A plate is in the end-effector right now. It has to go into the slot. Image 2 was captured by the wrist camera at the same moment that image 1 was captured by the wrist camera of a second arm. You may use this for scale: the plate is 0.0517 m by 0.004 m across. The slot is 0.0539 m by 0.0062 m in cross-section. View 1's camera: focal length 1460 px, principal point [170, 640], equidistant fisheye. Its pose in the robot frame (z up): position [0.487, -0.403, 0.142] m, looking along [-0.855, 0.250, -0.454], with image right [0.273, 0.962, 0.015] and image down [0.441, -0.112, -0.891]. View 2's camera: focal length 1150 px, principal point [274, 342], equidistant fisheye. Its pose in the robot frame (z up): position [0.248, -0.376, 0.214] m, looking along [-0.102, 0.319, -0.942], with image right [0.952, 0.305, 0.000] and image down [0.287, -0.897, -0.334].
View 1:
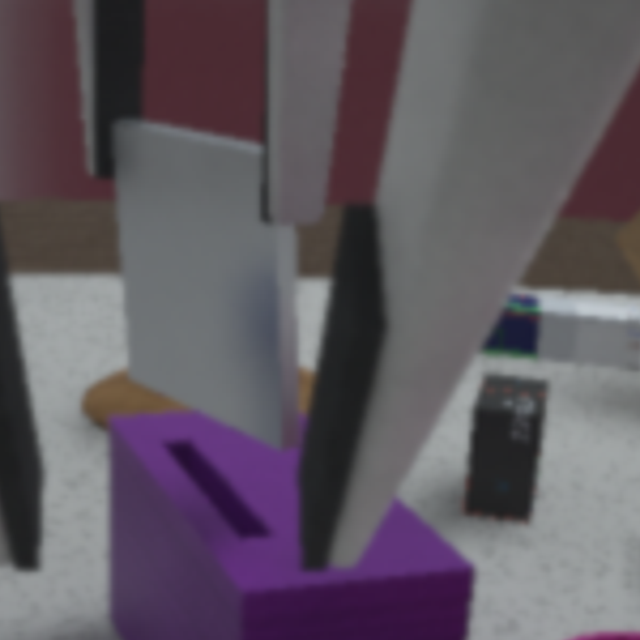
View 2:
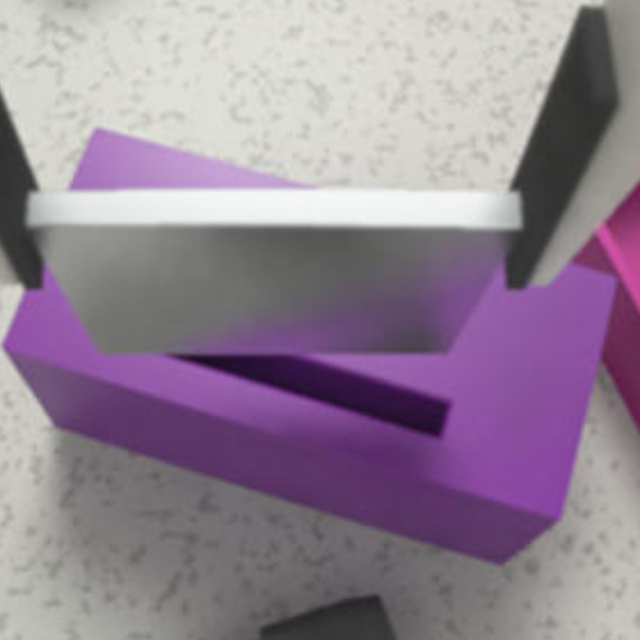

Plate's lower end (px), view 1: [209, 410]
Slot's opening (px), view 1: [213, 484]
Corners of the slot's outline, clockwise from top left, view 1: [161, 441], [189, 439], [274, 534], [241, 537]
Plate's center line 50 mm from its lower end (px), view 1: [196, 156]
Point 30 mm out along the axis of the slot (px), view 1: [217, 336]
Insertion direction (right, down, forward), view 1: [-0.01, 0.89, 0.45]
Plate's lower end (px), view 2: [273, 341]
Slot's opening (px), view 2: [284, 371]
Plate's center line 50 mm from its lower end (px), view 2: [274, 220]
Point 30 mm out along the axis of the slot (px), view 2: [286, 302]
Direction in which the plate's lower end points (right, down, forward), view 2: [0.00, 0.25, 0.97]
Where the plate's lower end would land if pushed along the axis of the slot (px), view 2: [273, 372]
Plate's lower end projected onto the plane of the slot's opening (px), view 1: [207, 481]

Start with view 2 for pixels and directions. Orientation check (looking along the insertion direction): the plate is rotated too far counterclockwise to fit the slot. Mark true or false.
True

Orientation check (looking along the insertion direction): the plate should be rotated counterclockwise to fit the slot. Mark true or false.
False

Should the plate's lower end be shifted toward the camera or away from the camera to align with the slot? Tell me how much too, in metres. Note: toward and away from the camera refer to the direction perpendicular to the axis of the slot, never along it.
0.000 m

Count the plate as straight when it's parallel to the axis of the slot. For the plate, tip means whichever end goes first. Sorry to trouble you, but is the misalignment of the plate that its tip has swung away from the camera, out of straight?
Yes

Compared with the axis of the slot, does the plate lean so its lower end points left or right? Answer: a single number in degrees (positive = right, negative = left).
0

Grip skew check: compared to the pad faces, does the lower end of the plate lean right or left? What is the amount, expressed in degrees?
0 degrees

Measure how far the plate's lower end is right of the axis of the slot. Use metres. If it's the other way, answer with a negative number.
-0.002

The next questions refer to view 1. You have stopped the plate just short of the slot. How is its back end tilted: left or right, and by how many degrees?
Left, 4°

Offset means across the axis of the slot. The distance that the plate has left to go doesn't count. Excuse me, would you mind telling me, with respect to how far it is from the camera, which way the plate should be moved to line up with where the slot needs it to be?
Nearer the camera
